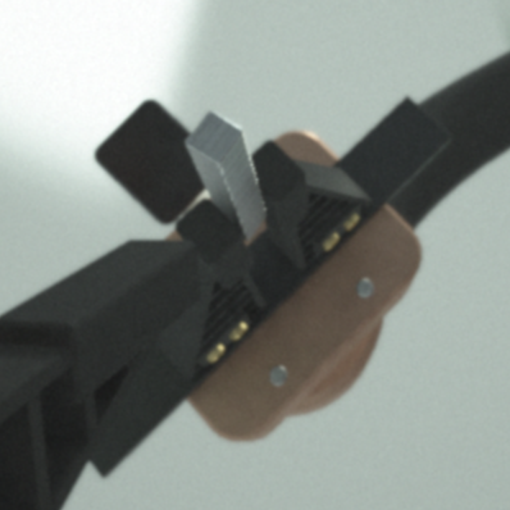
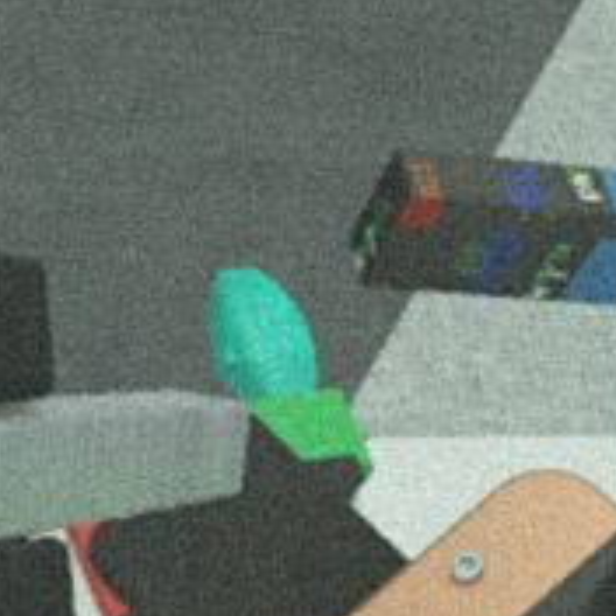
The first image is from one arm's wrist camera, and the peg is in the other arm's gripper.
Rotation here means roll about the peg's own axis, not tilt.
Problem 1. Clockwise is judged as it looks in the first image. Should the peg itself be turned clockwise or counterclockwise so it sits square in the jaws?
clockwise

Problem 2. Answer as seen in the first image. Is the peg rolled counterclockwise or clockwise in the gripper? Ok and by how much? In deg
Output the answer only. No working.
counterclockwise, 13°

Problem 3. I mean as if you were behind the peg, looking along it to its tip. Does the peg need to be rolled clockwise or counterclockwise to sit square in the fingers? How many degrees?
counterclockwise, 13°

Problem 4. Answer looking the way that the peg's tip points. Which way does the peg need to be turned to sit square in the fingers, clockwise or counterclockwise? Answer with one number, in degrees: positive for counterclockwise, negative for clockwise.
13
